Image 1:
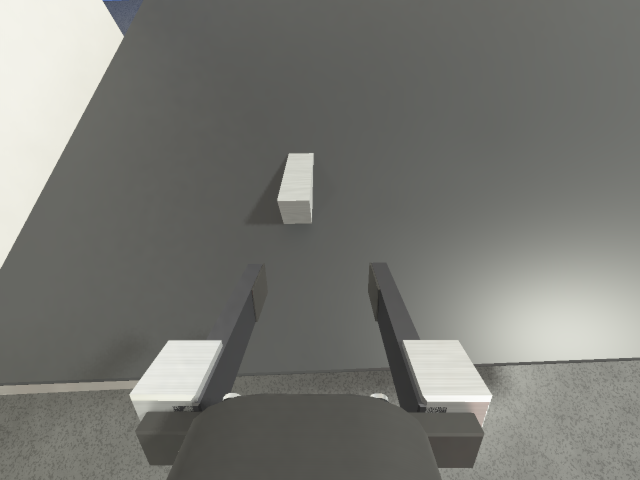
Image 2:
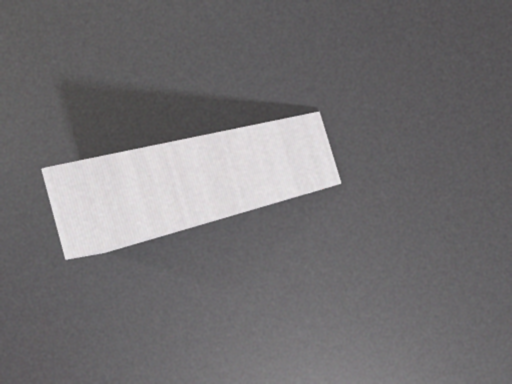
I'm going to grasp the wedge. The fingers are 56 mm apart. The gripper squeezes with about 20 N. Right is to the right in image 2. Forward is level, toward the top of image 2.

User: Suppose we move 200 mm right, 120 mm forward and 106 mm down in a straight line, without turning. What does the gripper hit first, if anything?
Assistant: Nothing
